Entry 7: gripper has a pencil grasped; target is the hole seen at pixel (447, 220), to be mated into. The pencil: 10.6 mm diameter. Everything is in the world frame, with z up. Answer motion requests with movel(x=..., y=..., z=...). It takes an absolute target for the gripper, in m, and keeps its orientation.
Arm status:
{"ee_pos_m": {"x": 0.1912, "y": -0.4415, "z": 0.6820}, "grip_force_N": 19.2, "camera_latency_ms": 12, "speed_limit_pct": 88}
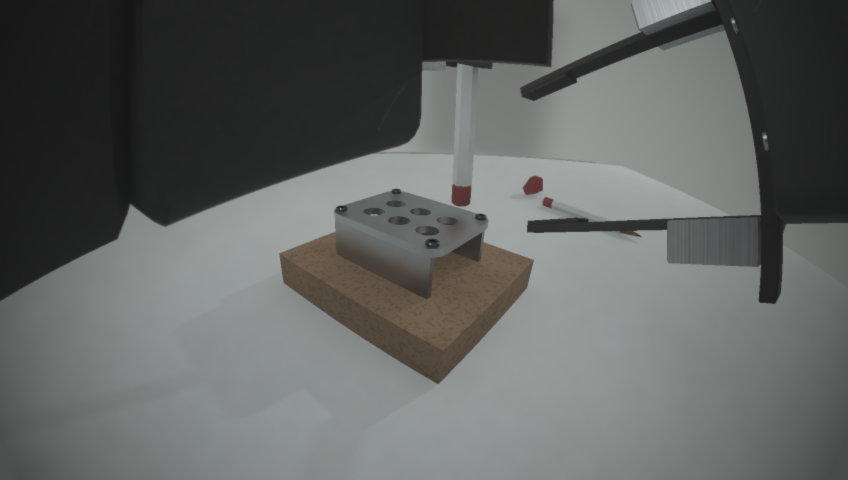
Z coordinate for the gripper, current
0.6820
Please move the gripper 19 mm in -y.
movel(x=0.1912, y=-0.4605, z=0.6820)
